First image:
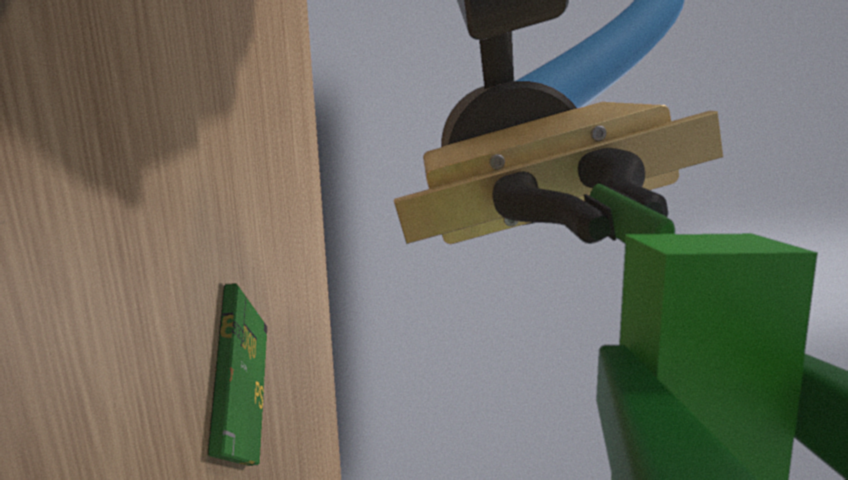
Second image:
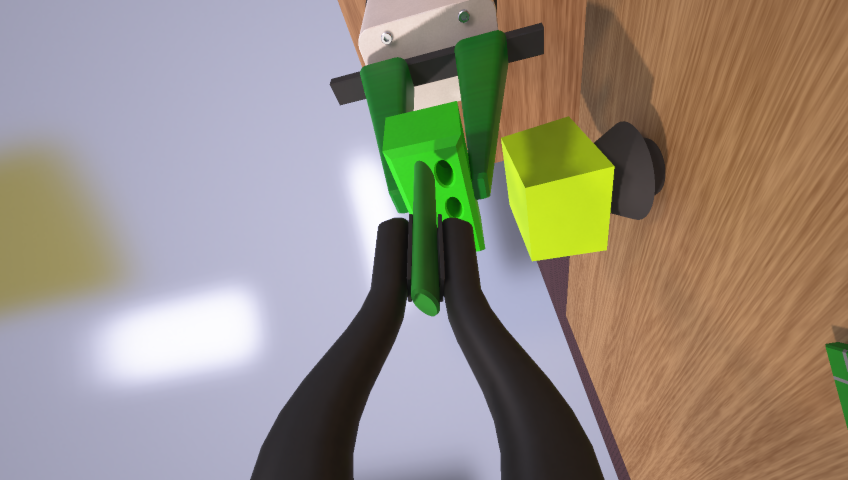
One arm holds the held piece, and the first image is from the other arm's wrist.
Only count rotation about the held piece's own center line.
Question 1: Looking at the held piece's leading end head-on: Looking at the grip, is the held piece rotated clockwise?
yes
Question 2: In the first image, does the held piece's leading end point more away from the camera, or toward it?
toward
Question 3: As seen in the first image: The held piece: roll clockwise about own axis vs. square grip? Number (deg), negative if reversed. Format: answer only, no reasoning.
+22
